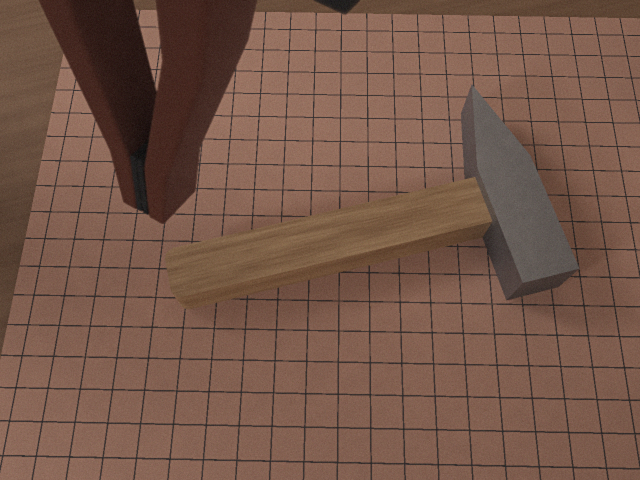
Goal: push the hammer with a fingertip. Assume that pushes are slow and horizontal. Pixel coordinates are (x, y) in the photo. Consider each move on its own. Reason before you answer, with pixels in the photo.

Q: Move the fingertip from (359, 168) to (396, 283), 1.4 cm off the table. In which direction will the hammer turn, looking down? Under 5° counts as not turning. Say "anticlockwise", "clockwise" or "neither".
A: Center of mass: (493, 208)
Looking along the push, its line passes 5.7 cm right of the center of mass.
Pushing on the right turns it counterclockwise.
Answer: anticlockwise

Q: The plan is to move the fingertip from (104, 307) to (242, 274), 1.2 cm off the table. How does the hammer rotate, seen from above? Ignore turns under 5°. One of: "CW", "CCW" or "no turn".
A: Center of mass: (493, 208)
Looking along the push, its line passes 0.2 cm right of the center of mass.
That leaves almost no lever to turn it.
Answer: no turn
